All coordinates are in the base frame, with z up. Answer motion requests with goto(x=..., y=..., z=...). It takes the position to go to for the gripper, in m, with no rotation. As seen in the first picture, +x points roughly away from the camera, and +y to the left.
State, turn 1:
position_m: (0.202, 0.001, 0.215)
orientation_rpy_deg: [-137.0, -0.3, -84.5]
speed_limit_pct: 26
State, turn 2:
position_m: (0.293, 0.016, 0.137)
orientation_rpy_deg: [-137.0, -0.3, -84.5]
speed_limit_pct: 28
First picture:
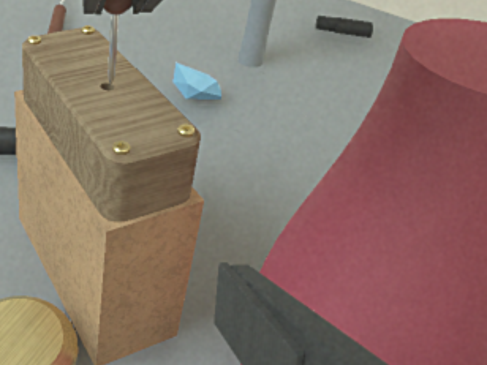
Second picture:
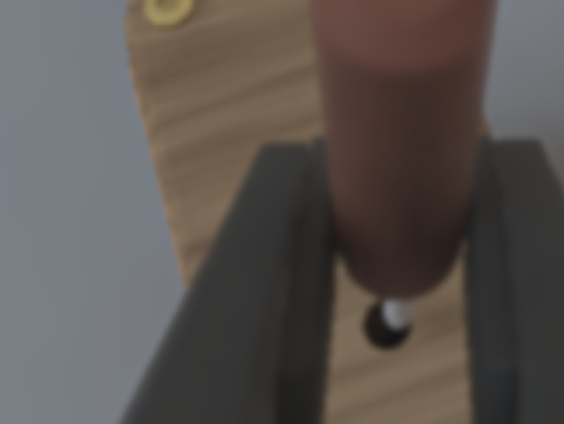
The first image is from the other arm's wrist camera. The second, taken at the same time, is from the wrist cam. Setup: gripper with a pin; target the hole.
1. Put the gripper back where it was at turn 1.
goto(x=0.202, y=0.001, z=0.215)
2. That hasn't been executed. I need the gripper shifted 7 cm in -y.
goto(x=0.293, y=-0.054, z=0.137)
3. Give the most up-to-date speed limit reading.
28%
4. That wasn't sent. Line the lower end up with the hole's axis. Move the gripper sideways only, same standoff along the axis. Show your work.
Now at (0.293, 0.016, 0.137)
Move by (0.000, 0.001, 0.000)
x: 0.293 + 0.000 = 0.293
y: 0.016 + 0.001 = 0.017
z: 0.137 + 0.000 = 0.137
So: goto(x=0.293, y=0.017, z=0.137)
